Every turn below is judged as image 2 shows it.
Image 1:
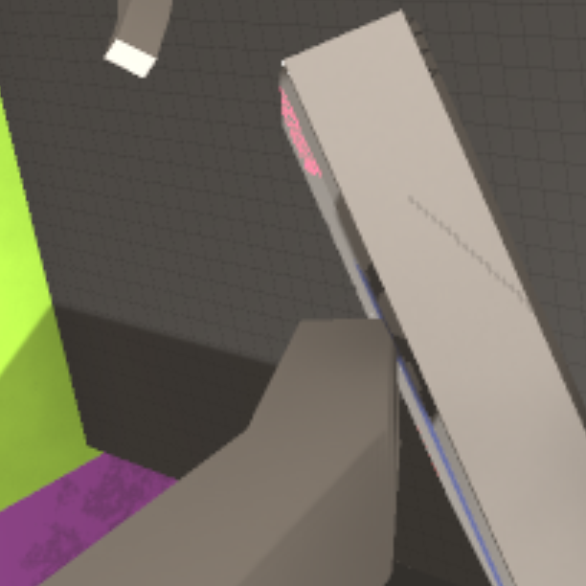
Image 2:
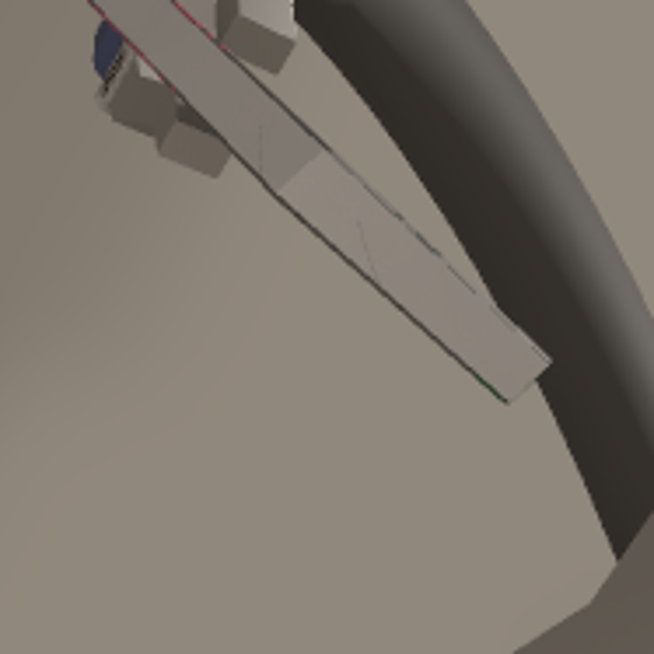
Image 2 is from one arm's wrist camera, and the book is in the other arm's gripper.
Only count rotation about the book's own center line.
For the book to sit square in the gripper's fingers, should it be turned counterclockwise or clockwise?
Counterclockwise

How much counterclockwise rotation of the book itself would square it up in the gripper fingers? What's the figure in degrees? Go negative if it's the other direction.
23

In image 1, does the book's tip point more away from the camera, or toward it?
Away
